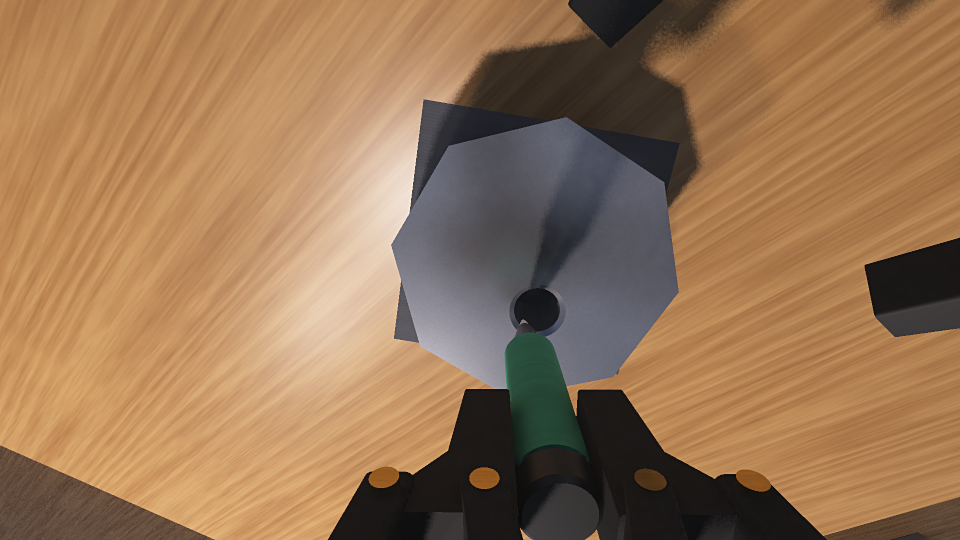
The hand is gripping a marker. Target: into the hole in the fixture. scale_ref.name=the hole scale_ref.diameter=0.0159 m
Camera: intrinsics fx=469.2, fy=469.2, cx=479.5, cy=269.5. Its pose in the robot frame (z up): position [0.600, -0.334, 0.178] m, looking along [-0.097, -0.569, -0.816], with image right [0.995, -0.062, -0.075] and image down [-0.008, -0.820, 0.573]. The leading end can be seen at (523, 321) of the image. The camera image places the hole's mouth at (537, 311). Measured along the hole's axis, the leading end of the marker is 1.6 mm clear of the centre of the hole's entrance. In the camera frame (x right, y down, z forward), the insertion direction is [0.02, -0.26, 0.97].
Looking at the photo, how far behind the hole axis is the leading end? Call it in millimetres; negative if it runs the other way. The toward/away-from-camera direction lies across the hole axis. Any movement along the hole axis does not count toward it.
2

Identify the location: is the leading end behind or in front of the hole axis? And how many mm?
2 mm behind

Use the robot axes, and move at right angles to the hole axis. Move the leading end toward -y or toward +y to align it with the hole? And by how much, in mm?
3 mm +y

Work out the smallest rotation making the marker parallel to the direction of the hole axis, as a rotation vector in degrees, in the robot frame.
[0, 0, 0]

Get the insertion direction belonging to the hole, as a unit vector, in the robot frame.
[-0.07, -0.34, -0.94]

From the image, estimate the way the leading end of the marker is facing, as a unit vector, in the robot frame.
[-0.07, -0.34, -0.94]
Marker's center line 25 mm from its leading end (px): (529, 353)
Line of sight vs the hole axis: 21°
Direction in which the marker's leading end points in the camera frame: [0.02, -0.26, 0.96]
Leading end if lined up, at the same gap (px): (537, 313)
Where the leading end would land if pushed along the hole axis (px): (522, 319)
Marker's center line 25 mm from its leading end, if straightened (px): (529, 353)
